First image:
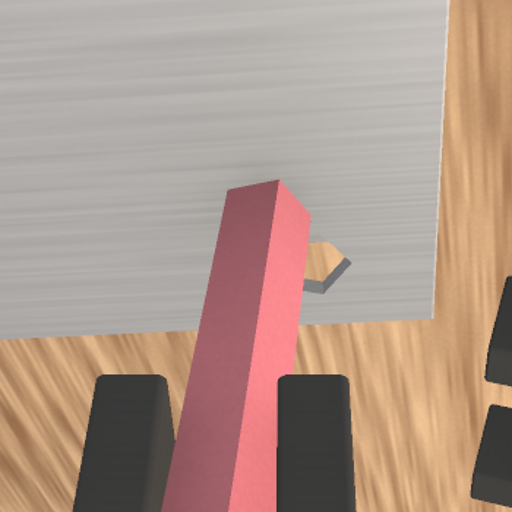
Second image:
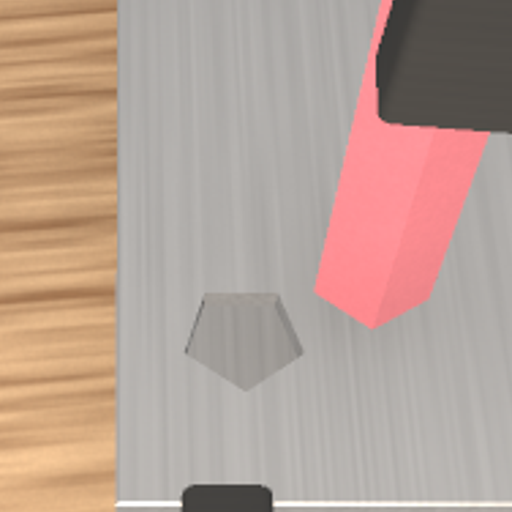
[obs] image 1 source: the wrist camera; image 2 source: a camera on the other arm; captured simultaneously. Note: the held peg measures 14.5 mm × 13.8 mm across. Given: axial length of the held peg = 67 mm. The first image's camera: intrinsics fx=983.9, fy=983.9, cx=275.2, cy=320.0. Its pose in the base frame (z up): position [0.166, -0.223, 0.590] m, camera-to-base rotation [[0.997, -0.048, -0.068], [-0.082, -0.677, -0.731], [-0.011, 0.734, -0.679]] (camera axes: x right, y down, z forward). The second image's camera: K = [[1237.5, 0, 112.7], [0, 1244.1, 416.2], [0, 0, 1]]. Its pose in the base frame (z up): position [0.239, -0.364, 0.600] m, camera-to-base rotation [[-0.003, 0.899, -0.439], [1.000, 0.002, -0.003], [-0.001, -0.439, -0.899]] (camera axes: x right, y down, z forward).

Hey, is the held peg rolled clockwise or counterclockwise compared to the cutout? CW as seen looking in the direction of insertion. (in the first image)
Clockwise

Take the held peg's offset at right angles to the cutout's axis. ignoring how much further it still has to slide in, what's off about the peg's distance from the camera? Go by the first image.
it's too close

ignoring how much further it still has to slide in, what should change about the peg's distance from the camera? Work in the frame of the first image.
make it farther

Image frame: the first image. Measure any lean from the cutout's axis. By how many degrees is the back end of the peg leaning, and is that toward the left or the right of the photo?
5°, toward the left.

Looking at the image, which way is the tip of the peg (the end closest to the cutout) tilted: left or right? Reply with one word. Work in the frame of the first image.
right

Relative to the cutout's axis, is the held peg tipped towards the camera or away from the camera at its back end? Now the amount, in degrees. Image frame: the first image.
0°

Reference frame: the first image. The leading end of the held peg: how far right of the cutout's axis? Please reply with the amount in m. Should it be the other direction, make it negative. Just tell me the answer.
-0.007

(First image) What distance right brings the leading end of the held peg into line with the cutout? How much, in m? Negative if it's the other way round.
0.007
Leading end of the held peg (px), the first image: (265, 212)
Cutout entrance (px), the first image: (307, 265)
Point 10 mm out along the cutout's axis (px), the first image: (308, 305)
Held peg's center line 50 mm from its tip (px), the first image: (225, 461)
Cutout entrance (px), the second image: (243, 336)
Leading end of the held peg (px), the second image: (370, 280)
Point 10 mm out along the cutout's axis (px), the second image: (251, 294)
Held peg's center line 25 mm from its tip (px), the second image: (411, 142)
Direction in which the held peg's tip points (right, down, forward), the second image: [0.00, 0.52, 0.86]
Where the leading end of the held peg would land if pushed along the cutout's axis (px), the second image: (365, 295)
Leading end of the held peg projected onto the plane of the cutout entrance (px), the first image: (265, 198)
